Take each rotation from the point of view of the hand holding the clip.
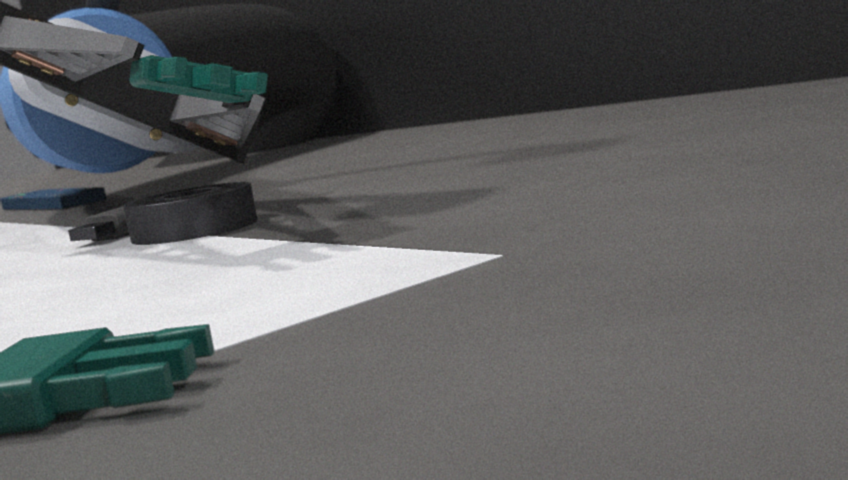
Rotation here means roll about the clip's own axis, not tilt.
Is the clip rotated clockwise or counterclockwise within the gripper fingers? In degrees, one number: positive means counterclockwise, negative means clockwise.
-13.8
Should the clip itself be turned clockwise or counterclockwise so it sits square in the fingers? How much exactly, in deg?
Counterclockwise, 13.8°
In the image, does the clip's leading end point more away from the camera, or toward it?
Toward
